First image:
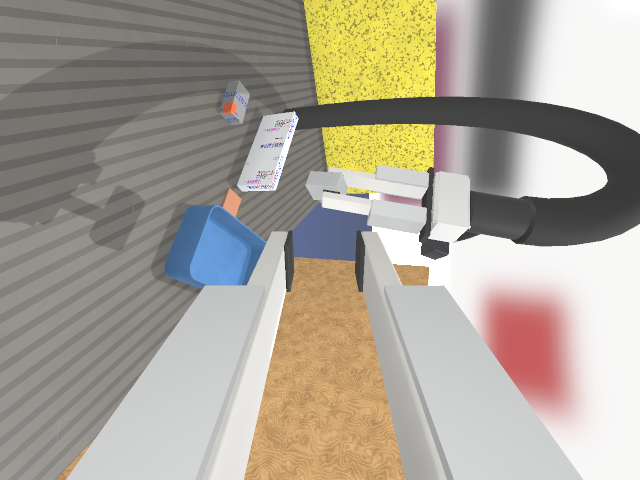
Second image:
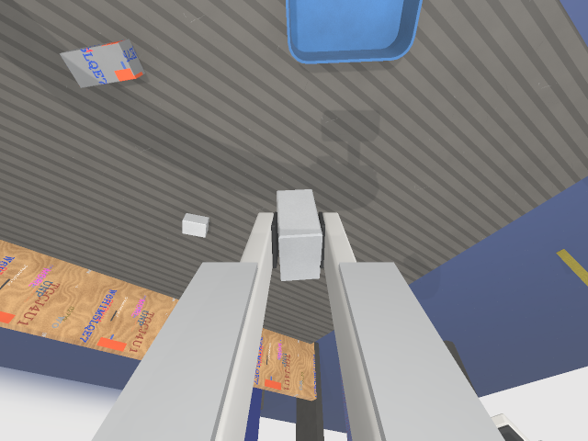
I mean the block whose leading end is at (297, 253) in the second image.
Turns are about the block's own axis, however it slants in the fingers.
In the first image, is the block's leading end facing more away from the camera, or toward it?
toward

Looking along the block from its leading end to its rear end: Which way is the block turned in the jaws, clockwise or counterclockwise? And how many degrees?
5 deg clockwise

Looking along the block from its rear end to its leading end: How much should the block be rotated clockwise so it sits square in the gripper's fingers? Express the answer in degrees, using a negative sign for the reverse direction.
5
